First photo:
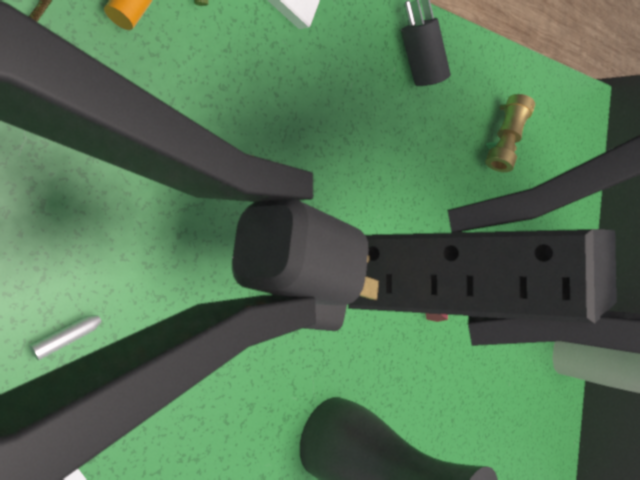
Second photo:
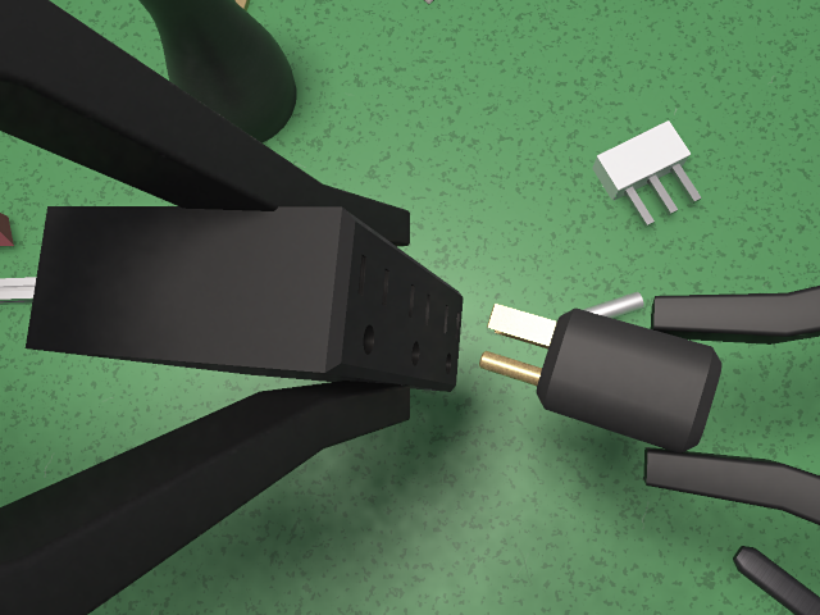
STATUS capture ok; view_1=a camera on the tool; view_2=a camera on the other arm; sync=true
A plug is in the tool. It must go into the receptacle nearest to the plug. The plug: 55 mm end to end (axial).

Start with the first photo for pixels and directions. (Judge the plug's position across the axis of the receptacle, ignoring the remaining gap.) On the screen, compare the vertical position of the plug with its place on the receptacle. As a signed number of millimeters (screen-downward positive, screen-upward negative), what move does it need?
-1.7 mm
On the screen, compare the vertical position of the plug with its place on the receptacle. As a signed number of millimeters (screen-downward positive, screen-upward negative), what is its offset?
+1.7 mm
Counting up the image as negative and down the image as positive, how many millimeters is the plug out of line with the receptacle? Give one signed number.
+1.7 mm
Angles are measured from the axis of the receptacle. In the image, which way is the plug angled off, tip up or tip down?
Tip down
